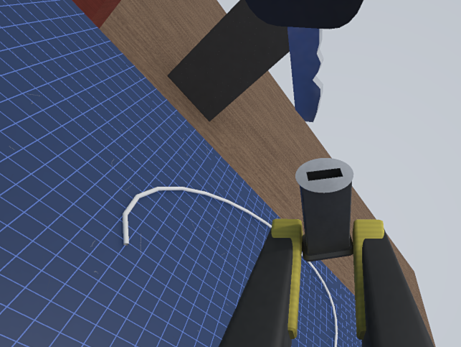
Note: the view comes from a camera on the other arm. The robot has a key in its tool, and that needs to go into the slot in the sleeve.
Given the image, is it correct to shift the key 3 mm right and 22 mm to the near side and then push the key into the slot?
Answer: Not yet. Tilt the key's tail end 2 deg to the far side, pivoting on its tip. Turn it 23 deg counterclockwise, as seen from its tail end. Then make that move, and slide it straight in.

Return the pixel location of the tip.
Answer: [310, 119]

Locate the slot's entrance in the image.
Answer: [324, 174]

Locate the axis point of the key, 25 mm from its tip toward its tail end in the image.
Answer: [304, 3]

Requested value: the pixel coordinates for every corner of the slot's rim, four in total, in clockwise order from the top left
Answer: [306, 172], [340, 168], [343, 176], [308, 181]

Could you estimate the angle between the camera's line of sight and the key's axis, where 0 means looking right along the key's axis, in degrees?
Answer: 62 deg

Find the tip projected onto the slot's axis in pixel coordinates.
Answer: [324, 167]

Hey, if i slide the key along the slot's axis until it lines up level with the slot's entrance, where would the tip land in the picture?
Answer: [311, 126]
